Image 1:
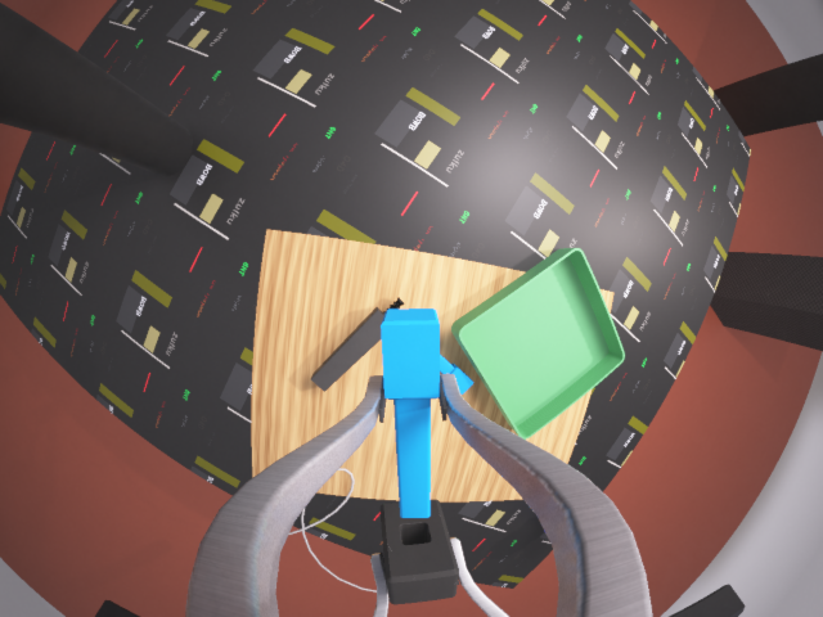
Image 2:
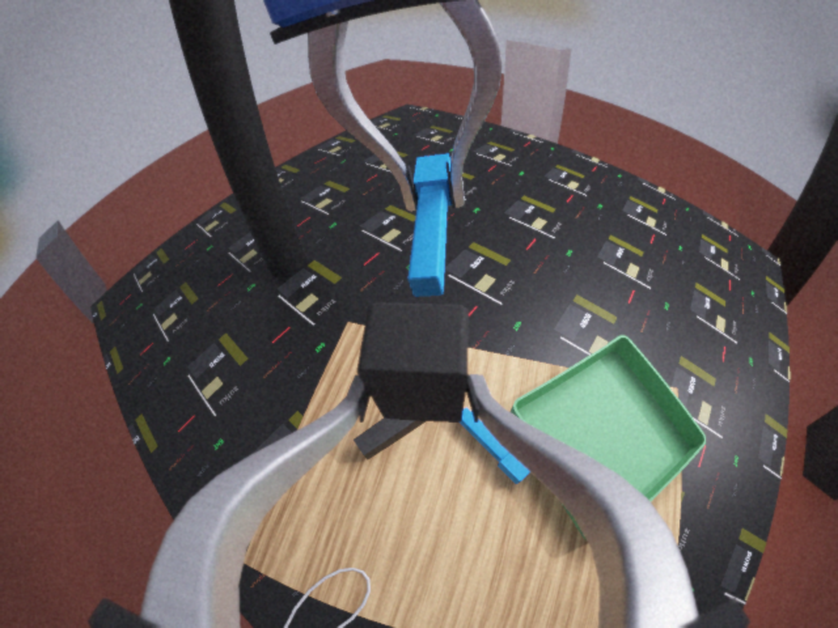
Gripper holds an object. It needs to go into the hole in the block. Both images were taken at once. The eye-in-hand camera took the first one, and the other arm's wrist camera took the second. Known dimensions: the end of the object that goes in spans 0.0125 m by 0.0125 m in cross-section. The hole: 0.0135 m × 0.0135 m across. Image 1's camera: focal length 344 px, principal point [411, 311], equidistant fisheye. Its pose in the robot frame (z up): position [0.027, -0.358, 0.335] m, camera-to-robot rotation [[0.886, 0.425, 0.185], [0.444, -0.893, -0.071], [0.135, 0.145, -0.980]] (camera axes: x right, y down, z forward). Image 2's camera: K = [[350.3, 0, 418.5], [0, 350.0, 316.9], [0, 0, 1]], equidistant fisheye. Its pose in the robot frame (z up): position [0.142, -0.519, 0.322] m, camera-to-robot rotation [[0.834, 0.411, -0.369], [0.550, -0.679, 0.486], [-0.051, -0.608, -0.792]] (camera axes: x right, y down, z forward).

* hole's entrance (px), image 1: [415, 533]
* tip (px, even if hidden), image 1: [415, 508]
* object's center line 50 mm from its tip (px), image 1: [412, 412]
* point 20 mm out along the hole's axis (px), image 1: [414, 506]
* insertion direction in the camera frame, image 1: [0.02, 0.97, 0.24]
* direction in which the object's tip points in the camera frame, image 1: [0.02, 0.97, 0.24]
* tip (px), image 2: [425, 287]
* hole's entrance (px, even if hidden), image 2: [422, 340]
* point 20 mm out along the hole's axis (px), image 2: [425, 297]
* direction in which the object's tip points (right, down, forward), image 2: [-0.08, 0.84, -0.53]
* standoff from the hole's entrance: 0.022 m
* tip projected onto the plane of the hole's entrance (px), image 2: [421, 336]
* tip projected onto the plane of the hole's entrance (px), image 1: [415, 538]

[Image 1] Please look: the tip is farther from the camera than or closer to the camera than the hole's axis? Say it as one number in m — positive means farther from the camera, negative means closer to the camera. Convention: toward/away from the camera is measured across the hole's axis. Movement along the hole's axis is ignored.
-0.004

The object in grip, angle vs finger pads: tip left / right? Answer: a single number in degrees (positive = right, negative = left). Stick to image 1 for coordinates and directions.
0

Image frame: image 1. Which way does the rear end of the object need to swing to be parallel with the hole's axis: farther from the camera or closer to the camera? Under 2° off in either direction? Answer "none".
none

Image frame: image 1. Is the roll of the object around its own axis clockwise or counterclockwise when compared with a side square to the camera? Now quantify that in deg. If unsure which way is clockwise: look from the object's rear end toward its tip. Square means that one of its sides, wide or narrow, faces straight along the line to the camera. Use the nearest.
clockwise, 1°

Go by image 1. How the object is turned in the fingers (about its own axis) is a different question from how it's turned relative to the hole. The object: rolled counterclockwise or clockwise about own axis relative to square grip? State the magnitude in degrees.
clockwise, 1°
